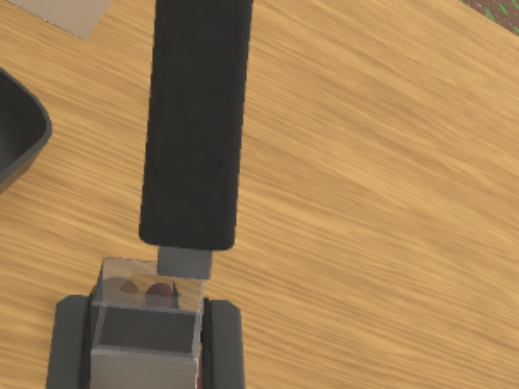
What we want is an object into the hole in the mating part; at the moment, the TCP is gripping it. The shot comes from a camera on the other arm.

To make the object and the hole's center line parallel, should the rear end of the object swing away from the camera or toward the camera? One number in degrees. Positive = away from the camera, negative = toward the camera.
0
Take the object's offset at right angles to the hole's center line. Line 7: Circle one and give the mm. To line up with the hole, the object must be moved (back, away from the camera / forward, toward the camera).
Forward, toward the camera, 2.0 mm
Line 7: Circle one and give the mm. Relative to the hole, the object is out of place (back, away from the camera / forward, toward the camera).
Back, away from the camera, 2.0 mm
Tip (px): (184, 269)
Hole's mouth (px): (150, 282)
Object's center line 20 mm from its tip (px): (194, 133)
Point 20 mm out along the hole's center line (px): (157, 146)
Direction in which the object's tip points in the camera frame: [-0.05, 0.83, 0.56]
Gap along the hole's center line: 1.0 mm
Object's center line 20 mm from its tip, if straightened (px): (194, 133)
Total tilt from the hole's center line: 0°
